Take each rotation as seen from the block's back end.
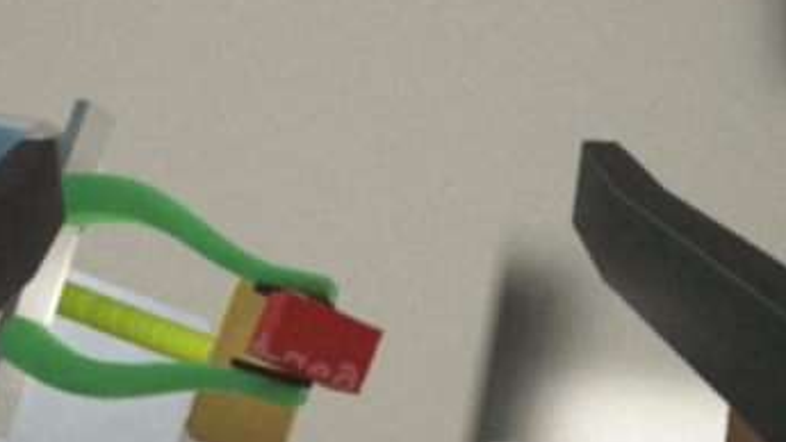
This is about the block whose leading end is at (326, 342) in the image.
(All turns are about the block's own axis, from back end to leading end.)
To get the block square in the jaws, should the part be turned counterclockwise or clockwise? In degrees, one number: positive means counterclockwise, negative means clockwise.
-5

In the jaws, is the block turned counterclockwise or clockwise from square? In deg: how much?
counterclockwise, 5°
